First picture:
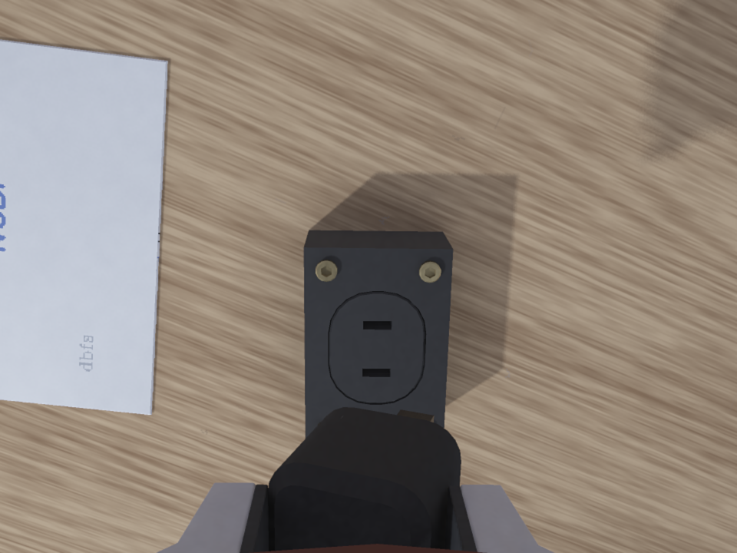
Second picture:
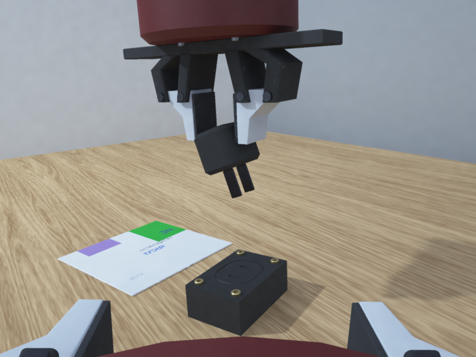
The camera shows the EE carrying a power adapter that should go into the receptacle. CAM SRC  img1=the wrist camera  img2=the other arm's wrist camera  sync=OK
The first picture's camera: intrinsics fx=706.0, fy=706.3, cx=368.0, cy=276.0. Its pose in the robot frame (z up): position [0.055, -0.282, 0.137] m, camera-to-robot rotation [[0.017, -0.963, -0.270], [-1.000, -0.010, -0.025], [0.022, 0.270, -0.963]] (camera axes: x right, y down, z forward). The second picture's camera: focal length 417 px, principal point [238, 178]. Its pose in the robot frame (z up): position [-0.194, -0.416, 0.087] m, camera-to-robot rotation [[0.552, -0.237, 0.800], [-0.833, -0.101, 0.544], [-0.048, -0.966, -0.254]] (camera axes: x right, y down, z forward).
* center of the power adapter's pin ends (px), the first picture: [416, 446]
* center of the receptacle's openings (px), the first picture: [376, 349]
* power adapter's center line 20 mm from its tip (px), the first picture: [382, 504]
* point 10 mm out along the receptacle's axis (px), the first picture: [378, 364]
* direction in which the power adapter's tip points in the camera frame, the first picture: [0.33, -0.23, 0.91]
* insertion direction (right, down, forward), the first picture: [-0.02, -0.27, 0.96]
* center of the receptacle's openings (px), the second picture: [239, 271]
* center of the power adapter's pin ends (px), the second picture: [243, 194]
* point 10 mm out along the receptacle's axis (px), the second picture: [238, 255]
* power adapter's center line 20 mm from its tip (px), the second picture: [231, 159]
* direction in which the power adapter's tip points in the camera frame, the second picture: [0.33, 0.94, 0.03]
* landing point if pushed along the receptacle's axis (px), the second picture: [247, 273]
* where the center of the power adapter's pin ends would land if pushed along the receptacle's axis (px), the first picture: [399, 349]

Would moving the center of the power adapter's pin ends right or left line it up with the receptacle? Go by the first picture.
left

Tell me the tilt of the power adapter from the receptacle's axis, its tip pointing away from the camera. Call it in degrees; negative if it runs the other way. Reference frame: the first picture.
4

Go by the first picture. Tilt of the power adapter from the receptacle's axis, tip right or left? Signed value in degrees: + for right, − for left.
20

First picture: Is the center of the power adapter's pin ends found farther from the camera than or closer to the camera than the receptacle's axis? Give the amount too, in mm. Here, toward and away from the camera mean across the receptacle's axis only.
1 mm farther

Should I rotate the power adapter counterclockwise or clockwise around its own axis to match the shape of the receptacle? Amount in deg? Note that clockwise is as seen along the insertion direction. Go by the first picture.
0°
